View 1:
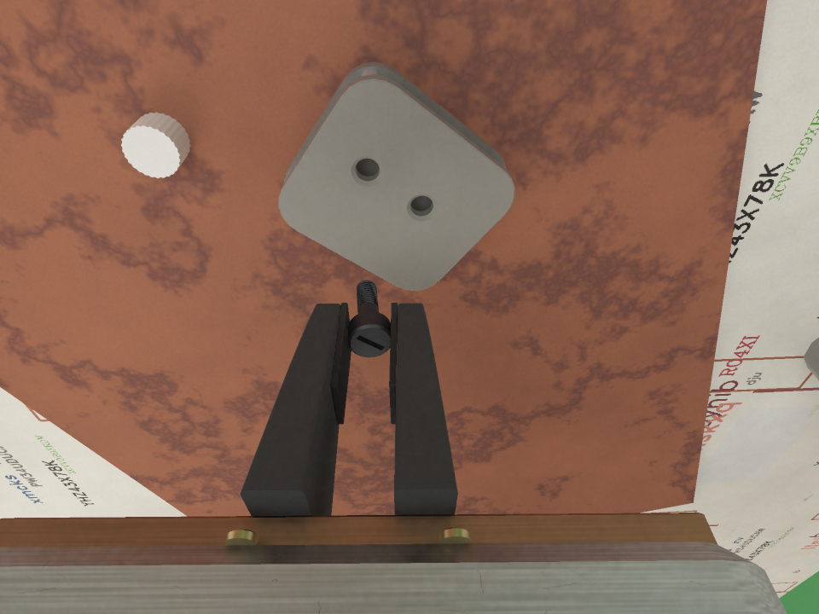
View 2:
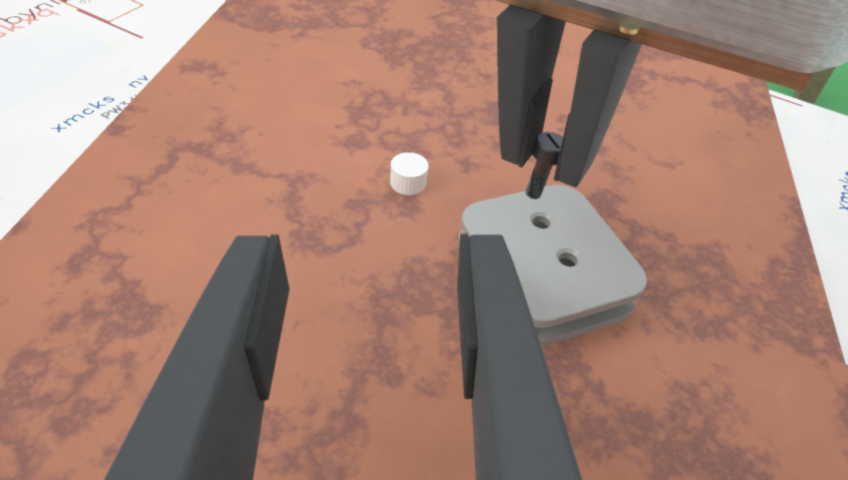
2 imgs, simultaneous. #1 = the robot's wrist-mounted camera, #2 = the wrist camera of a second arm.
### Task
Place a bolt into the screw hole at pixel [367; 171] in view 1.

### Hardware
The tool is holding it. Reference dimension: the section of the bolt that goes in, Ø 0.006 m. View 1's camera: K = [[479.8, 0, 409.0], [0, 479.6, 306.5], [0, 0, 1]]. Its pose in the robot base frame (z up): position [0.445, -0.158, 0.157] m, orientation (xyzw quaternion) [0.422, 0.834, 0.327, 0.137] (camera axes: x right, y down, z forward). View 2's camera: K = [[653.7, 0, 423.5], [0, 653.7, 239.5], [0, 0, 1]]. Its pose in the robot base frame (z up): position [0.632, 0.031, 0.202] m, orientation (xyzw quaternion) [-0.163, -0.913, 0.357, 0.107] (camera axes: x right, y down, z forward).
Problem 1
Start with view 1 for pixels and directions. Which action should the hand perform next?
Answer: Tilt the bolt's tail end 4° left and 3° farther from the camera, pivoting on its tip. Shift the bolt 1 mm left and 22 mm closer to the camera. Then guide it straight in.
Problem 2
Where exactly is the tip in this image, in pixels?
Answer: (366, 287)
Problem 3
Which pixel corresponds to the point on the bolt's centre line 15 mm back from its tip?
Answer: (368, 320)
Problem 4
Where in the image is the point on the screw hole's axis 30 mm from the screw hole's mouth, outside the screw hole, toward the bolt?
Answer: (365, 223)
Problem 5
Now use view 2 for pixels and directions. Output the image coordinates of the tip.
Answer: (532, 194)
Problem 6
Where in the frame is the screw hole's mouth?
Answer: (541, 220)
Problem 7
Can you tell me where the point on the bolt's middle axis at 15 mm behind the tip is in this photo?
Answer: (545, 161)
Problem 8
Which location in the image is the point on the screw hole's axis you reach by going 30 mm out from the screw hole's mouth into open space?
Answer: (558, 163)
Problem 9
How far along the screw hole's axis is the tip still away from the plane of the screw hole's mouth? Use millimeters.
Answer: 30 mm
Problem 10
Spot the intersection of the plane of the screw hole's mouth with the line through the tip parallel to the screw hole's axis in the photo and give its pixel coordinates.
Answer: (517, 251)
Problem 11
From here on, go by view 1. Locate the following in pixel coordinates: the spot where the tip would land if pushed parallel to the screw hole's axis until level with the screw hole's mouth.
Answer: (368, 231)
